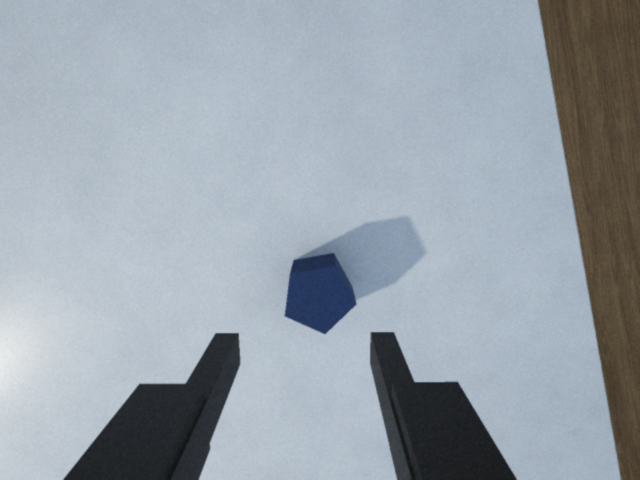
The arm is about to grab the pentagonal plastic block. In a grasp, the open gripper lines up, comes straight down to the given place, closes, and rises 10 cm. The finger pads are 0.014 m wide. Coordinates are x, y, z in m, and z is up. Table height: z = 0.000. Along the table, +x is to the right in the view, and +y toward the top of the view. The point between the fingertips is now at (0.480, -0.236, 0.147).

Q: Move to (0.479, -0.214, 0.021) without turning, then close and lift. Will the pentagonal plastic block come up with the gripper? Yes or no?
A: No
